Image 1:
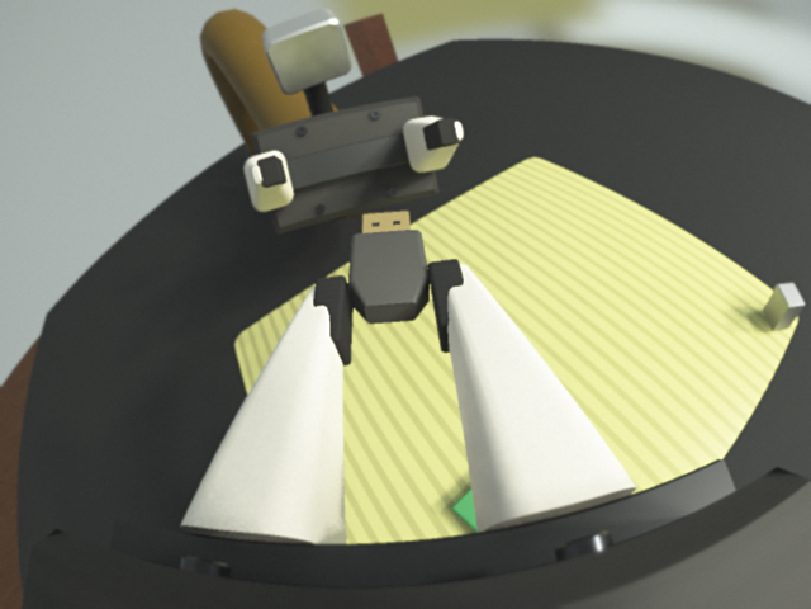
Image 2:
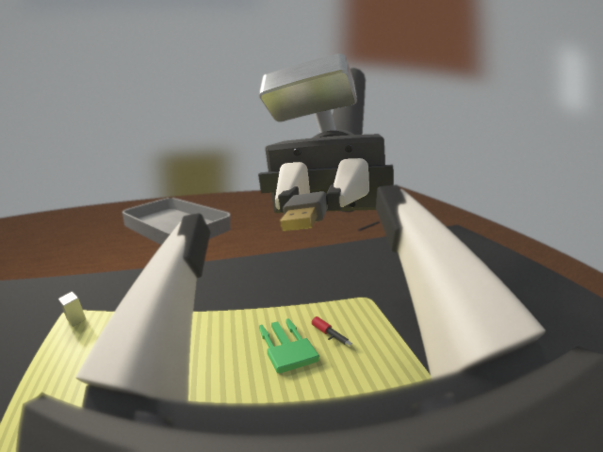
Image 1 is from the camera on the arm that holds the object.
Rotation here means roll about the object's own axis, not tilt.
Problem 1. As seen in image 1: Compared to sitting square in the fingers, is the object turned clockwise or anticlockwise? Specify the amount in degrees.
clockwise, 5°
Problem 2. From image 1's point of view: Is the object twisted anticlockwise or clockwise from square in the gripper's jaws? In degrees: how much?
clockwise, 5°
